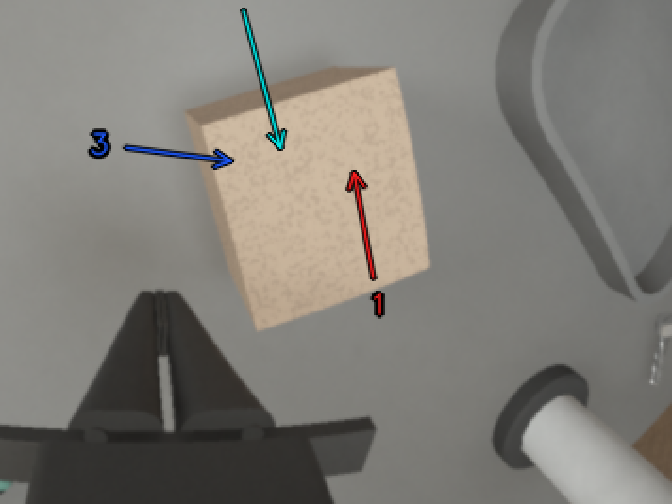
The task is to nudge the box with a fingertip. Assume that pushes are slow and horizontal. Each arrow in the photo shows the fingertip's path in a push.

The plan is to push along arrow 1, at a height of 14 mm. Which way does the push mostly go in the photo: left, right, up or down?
up

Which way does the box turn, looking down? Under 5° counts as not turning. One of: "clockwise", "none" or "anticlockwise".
anticlockwise
